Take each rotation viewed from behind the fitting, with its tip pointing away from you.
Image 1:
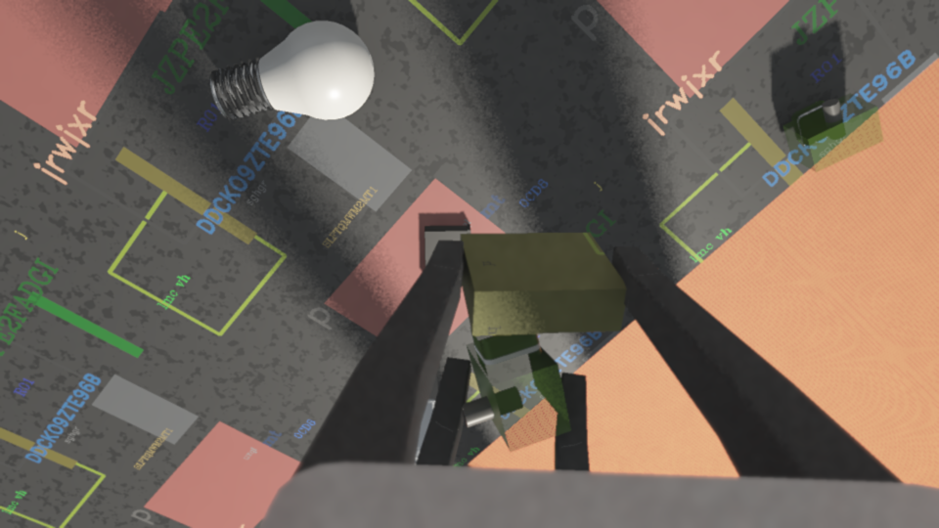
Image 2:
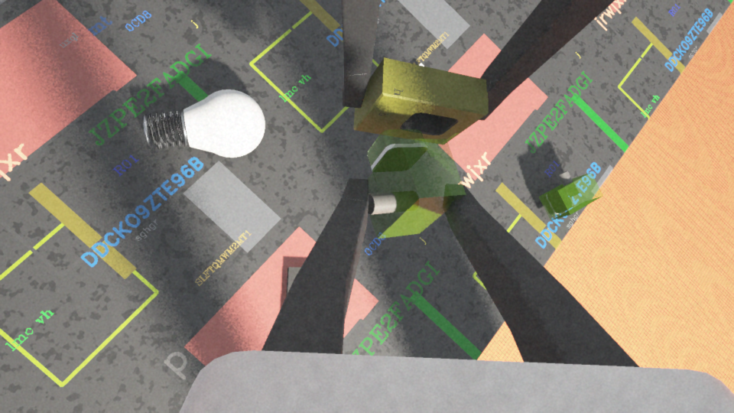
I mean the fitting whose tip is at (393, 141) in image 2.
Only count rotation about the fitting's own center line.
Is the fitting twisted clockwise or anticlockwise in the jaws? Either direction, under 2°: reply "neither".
Clockwise
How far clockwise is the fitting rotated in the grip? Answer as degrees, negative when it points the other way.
21.6
